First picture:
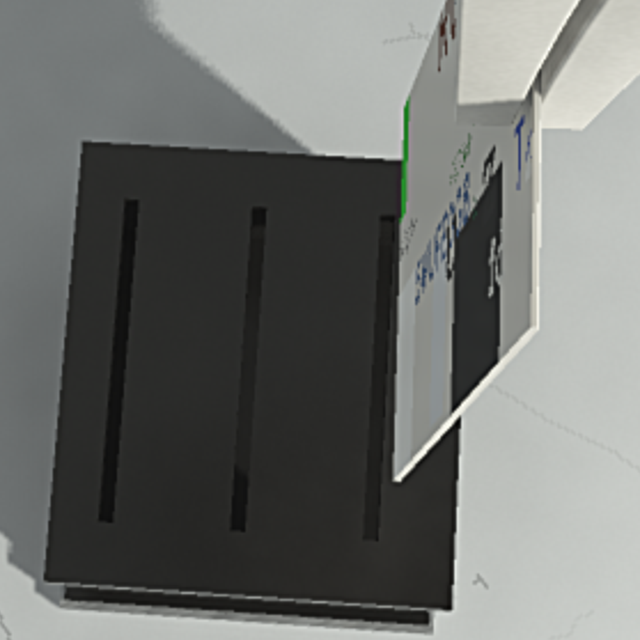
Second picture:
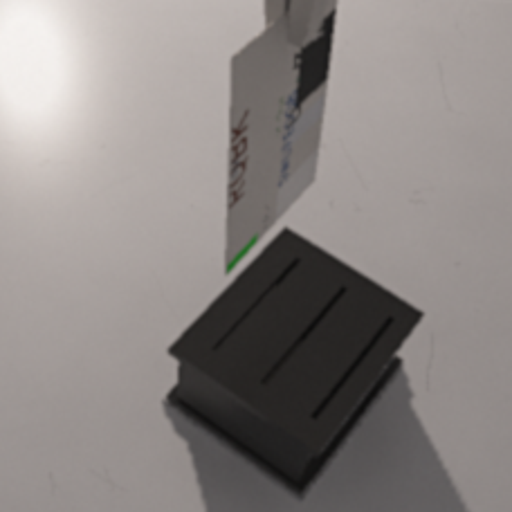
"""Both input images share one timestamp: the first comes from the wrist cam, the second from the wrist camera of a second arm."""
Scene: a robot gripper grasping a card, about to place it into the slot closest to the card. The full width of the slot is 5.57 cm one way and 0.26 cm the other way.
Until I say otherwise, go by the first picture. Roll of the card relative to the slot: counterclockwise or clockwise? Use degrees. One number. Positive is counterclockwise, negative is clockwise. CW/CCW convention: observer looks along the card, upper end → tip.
1

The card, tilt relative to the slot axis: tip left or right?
left

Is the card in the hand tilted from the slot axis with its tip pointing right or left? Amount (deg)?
3° left

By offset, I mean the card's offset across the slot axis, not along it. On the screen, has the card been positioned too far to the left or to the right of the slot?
It has been positioned too far to the left.

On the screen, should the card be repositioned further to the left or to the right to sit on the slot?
It should be repositioned further to the right.

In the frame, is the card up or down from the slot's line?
It's up from the line in the frame.

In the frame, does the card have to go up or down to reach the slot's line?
It has to go down in the frame.
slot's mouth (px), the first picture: (379, 374)
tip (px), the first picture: (401, 290)
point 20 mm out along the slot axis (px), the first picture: (389, 346)
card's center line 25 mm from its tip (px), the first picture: (430, 238)
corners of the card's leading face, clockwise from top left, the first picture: (403, 117), (409, 117), (399, 471), (393, 471)
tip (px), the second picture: (272, 225)
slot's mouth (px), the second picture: (258, 302)
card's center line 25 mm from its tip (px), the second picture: (277, 171)
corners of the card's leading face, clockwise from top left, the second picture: (310, 181), (312, 182), (228, 273), (226, 272)
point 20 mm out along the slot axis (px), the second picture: (264, 270)
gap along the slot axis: 47 mm
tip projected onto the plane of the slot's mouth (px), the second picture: (257, 306)
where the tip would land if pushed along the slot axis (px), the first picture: (375, 365)
